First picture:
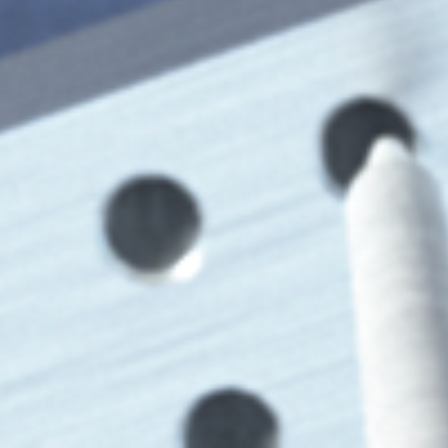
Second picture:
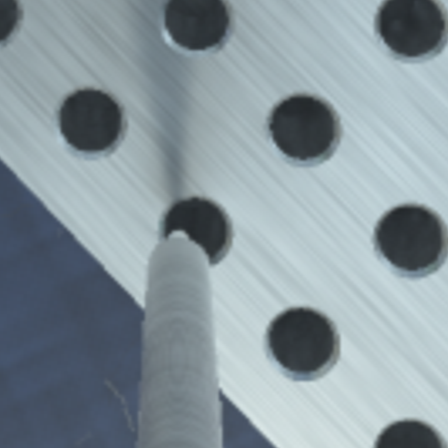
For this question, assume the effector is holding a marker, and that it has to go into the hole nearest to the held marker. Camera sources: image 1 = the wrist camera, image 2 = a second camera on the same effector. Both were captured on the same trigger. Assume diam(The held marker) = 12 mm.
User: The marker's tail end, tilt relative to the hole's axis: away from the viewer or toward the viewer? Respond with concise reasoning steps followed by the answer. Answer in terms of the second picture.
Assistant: If it were straight, the marker would be seen about 24° from end-on
It's seen about 21° from end-on
Its tail end leans 24 - 21 = 3° toward the viewer, so its leading end points away from the viewer
Answer: toward
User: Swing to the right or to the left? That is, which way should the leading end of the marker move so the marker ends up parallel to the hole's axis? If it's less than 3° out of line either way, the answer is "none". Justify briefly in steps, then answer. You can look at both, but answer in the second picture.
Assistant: Leading end at (178, 230)
50 mm back along its center line: (179, 346)
If it were straight, that would be at (184, 364)
The difference has a component of 4.5 px to the left
At about 6.08 px/mm, that's 4.5 / 6.08 = 0.7 mm
Its tail end leans asin(0.7 / 50) = 1° that way, so its leading end points to the right
Answer: none
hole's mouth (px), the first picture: (369, 151)
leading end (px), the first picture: (386, 135)
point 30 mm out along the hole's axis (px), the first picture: (367, 265)
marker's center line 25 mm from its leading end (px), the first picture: (399, 227)
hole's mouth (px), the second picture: (195, 232)
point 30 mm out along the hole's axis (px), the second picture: (201, 305)
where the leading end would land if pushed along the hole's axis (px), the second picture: (178, 227)
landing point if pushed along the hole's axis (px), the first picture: (386, 131)
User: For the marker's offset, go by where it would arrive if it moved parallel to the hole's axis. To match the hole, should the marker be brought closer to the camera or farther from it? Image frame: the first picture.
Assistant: Farther
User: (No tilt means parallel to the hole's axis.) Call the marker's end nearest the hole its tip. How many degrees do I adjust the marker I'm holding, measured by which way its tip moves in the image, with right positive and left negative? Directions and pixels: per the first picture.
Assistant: 3°
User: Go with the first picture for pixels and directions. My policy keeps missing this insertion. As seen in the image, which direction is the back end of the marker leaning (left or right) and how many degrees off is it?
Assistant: Right, 3 degrees
